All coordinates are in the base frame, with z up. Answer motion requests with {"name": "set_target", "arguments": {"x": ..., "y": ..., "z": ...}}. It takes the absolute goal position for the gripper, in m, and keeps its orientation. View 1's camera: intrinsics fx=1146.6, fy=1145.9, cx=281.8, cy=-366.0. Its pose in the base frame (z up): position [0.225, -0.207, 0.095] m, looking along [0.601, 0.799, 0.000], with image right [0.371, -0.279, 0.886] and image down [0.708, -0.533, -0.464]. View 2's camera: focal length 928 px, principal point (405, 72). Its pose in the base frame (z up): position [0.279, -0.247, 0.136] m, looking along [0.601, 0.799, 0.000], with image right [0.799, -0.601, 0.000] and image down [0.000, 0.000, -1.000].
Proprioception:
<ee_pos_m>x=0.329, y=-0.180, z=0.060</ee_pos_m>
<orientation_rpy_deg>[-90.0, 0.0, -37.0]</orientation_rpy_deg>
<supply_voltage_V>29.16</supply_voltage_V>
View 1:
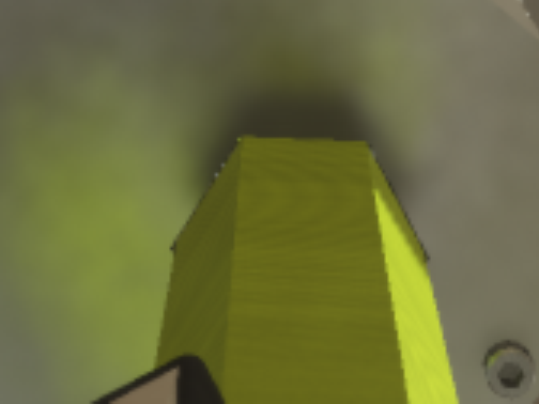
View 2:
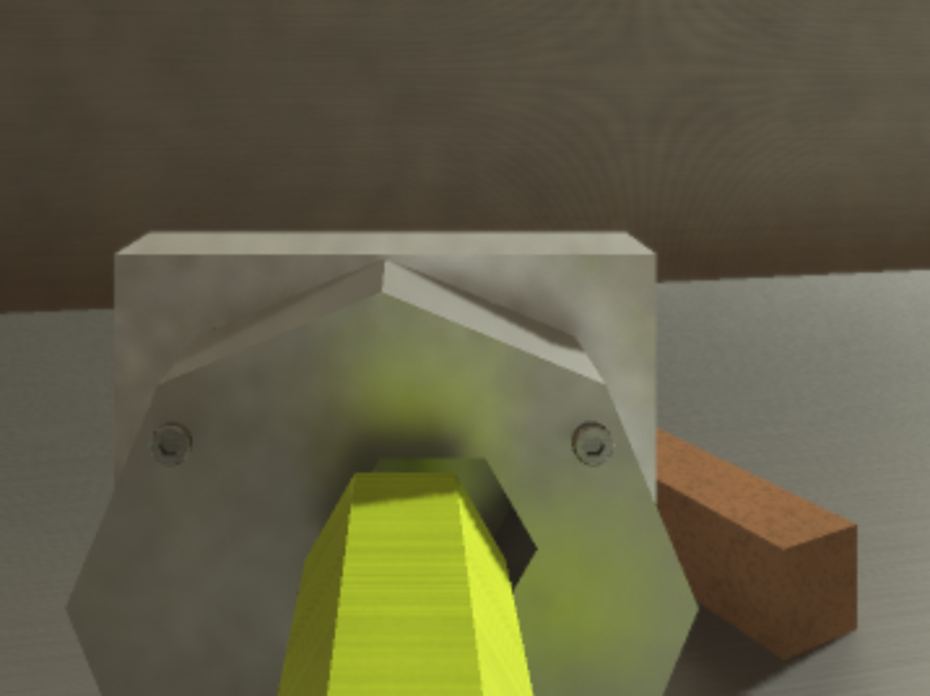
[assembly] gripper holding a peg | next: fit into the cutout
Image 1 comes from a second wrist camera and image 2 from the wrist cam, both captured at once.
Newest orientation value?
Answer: [-90.0, 0.0, -37.0]
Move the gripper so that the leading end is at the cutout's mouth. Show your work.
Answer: Now at x=0.329, y=-0.180, z=0.060
Move by x=0.008, y=0.003, z=-0.002
x: 0.329 + 0.008 = 0.337
y: -0.180 + 0.003 = -0.177
z: 0.060 - 0.002 = 0.058
Answer: {"name": "set_target", "arguments": {"x": 0.337, "y": -0.177, "z": 0.058}}
